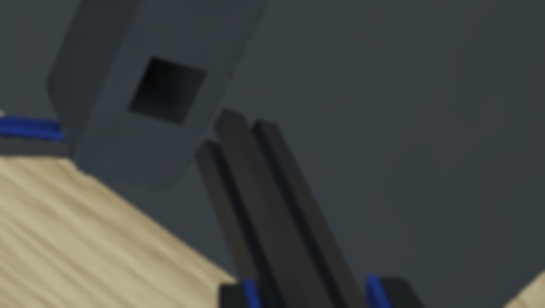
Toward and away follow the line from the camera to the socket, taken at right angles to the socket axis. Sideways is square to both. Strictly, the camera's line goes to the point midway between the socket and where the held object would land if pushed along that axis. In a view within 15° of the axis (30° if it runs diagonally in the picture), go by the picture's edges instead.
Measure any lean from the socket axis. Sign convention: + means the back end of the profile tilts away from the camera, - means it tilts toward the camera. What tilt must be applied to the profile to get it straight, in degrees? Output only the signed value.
-4
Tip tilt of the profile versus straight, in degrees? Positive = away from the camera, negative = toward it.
-4°
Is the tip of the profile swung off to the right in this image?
Yes.
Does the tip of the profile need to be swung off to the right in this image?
No.
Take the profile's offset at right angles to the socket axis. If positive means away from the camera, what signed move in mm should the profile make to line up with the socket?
-7.5 mm
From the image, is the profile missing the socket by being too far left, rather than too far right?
No
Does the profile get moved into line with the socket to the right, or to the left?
left
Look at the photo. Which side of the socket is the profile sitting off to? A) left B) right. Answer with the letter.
B
